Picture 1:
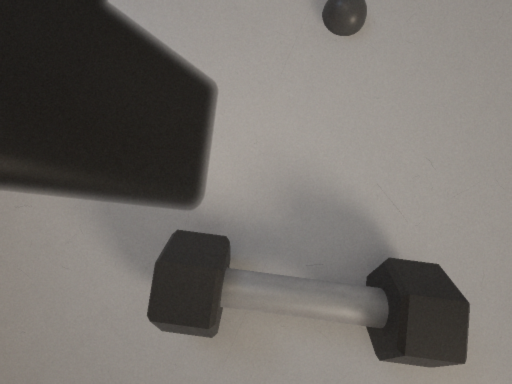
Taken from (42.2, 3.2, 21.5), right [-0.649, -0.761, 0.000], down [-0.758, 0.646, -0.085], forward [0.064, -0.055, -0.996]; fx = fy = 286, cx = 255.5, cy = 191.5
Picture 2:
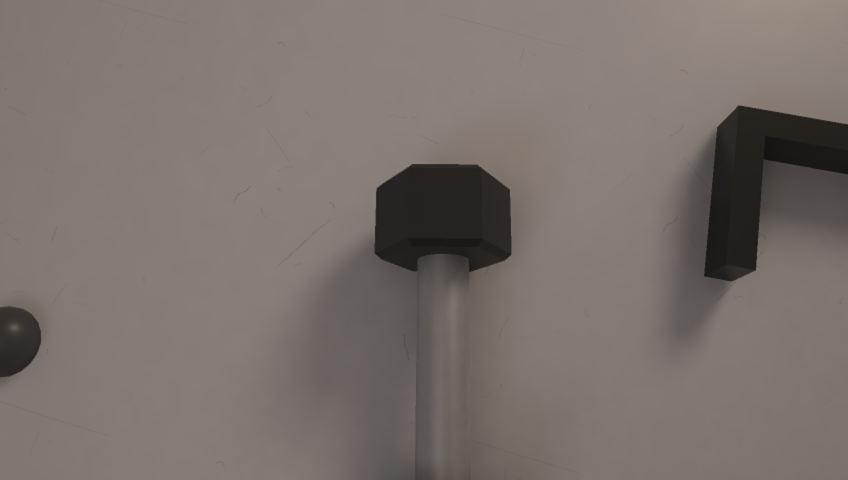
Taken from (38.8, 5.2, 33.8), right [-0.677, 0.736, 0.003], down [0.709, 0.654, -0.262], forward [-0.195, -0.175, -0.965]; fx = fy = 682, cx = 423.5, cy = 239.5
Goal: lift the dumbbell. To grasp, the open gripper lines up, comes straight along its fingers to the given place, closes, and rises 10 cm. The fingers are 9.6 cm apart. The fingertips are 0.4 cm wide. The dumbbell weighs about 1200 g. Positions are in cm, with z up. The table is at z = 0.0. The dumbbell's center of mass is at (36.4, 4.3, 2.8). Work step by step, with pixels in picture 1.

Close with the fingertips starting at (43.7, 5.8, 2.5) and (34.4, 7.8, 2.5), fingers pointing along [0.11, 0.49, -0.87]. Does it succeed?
Open fingertips: (210, 224) and (280, 357)
Their height above the table: 2.5 cm
Way in: clear.
The fingers overlap it by 1.8 cm from their tips.
They meet a corner or a slope.
That's too steep for friction to hold.
Answer: No.
